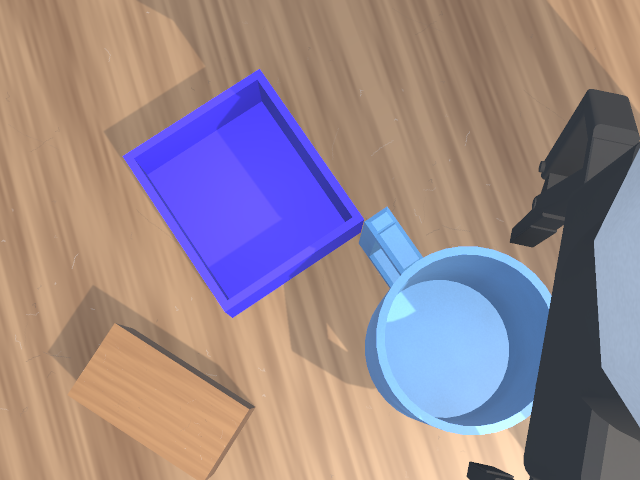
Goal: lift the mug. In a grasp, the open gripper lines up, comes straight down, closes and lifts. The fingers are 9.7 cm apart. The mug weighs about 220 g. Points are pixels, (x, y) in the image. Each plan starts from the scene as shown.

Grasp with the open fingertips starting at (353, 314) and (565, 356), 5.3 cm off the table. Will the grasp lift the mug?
Yes

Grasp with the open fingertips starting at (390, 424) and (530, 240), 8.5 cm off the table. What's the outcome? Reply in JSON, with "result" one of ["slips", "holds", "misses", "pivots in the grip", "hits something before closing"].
{"result": "holds"}

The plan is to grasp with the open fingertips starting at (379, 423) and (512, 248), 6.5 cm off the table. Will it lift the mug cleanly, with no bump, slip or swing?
Yes.

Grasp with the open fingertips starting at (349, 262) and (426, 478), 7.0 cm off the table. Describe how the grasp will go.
It slips out as the fingers close.

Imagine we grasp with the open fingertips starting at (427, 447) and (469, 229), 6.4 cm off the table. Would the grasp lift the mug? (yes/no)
yes
